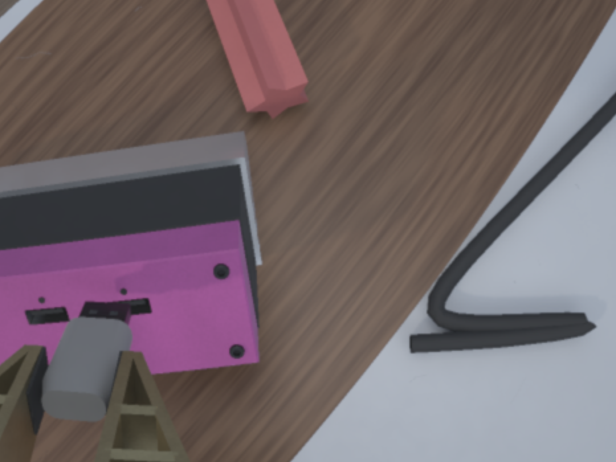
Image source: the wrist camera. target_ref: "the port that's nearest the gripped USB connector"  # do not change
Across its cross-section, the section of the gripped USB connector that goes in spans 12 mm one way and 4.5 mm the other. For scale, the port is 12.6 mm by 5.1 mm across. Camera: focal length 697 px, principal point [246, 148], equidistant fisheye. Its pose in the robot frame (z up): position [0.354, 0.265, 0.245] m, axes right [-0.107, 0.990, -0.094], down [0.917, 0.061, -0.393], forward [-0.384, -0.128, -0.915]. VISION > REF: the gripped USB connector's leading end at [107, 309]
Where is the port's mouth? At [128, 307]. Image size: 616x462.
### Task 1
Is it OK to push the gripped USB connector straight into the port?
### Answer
Not yet. Swing the gripped USB connector's tail end 3° away from the camera, pivoting on its tip. Turn it 11° counterclockwise, as seen from its tail end. Move the gripped USB connector 5.1 mm right and 3.5 mm away from the camera. Then slide it straight in.
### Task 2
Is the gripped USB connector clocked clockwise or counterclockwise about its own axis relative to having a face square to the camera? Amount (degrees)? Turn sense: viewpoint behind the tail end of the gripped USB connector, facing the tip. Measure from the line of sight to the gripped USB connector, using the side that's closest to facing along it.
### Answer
20° counterclockwise
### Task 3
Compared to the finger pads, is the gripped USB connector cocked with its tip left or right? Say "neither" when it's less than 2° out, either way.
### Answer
neither
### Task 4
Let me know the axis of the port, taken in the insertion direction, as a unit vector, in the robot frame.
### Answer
[-0.67, -0.15, -0.73]
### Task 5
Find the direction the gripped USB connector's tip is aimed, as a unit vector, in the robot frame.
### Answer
[-0.63, -0.14, -0.77]
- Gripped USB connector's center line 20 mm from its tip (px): [93, 350]
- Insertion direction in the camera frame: [-0.01, -0.33, 0.94]
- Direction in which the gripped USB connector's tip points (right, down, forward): [0.00, -0.28, 0.96]
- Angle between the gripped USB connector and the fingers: 6°
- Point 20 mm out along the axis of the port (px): [117, 350]
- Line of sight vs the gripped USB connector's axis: 32°
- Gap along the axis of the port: 8.5 mm
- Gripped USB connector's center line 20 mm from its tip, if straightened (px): [94, 354]
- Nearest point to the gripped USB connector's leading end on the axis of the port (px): [123, 325]
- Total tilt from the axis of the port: 3°
